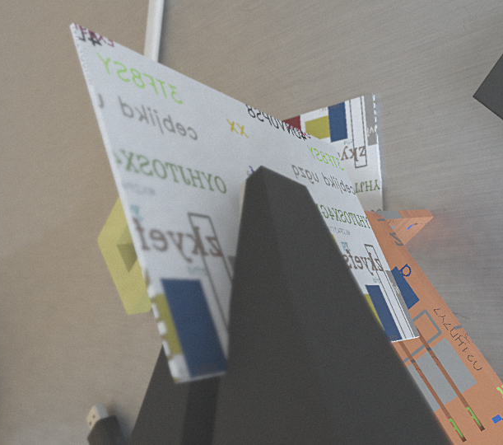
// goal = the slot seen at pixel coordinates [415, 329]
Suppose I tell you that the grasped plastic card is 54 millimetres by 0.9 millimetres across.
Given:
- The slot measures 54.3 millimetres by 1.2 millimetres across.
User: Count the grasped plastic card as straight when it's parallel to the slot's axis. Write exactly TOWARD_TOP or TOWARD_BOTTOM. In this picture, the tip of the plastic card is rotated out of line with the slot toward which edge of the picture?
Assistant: TOWARD_BOTTOM

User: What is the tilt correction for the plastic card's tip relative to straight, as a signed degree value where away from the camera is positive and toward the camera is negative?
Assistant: -15.8°

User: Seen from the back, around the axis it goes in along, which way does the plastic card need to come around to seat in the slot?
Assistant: Counterclockwise

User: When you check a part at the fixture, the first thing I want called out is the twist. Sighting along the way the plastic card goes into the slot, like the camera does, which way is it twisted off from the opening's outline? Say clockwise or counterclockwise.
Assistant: clockwise

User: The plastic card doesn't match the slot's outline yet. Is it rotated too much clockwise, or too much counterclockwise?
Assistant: It's rotated too much clockwise.

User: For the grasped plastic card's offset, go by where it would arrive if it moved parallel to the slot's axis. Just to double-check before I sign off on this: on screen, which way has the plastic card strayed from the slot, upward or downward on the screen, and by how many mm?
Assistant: Upward, 24.8 mm

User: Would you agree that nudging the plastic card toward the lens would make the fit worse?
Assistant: No

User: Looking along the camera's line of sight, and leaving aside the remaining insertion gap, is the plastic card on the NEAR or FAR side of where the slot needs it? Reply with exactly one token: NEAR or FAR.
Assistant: FAR
